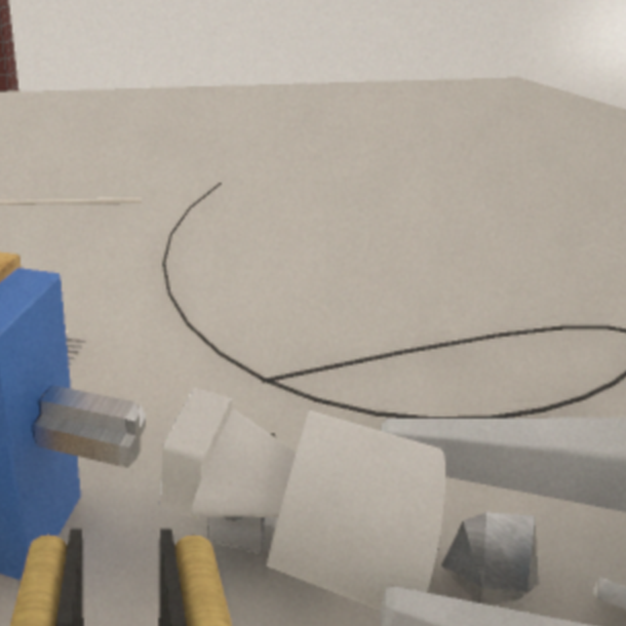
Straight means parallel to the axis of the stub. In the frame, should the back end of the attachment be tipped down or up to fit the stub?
up
